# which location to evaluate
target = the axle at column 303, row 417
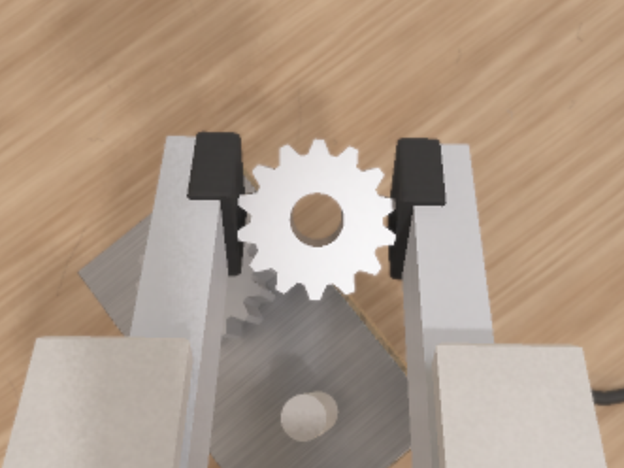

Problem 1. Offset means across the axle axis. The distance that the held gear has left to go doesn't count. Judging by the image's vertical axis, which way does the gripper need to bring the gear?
Down
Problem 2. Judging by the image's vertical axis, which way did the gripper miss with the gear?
Up
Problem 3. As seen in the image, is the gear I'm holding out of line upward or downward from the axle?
upward
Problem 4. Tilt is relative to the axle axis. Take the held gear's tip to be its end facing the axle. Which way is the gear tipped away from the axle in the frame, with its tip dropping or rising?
rising
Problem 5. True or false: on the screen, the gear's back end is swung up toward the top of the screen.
False
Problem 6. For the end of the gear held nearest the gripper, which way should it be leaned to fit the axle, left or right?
left
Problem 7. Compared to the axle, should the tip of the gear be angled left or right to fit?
Right.
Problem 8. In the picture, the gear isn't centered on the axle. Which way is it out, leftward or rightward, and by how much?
Rightward, 4 mm
